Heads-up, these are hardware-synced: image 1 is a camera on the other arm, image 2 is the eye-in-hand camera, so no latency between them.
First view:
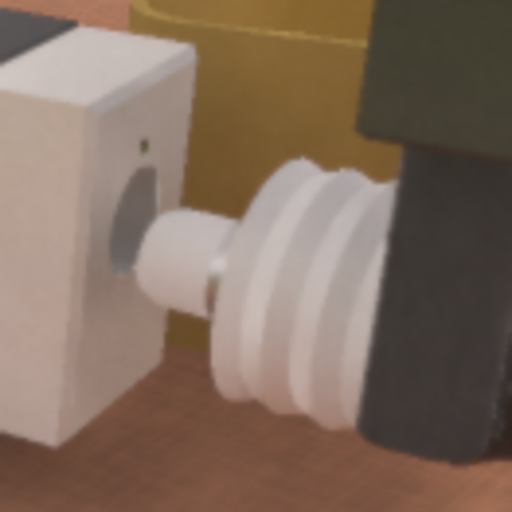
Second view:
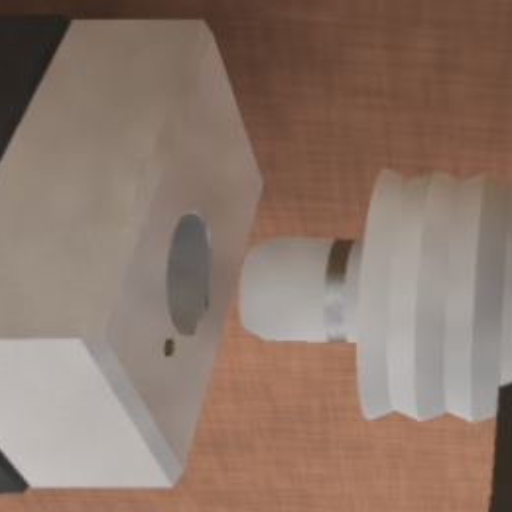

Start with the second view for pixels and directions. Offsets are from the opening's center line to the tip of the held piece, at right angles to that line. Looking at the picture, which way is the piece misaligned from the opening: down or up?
Down
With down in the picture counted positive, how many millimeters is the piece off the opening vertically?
2 mm
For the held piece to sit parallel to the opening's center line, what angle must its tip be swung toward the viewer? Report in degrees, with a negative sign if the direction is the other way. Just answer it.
-3
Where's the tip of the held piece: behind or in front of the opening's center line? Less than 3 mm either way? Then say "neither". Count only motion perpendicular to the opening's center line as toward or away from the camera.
behind
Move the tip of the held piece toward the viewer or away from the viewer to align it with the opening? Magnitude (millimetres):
toward, 5 mm
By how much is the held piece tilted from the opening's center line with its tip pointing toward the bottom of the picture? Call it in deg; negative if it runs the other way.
-2
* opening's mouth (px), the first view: [135, 220]
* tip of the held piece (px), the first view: [156, 253]
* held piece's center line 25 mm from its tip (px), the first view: [338, 299]
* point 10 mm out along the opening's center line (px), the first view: [205, 236]
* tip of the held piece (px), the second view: [250, 287]
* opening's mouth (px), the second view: [191, 272]
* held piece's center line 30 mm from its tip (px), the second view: [491, 295]
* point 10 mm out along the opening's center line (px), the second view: [274, 272]
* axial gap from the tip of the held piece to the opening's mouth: 6 mm
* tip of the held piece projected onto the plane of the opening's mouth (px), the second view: [205, 287]
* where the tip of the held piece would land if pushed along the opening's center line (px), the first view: [117, 243]
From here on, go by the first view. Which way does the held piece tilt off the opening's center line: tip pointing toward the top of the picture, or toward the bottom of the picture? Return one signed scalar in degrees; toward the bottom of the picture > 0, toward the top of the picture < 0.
-1
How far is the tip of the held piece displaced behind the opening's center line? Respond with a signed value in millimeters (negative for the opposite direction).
-4
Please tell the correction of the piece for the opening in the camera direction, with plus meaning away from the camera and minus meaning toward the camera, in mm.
+4 mm
